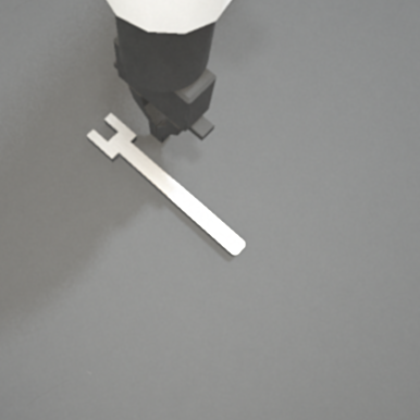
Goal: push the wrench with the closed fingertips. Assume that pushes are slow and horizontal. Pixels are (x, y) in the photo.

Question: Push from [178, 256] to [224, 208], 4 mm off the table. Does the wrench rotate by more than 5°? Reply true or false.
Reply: true
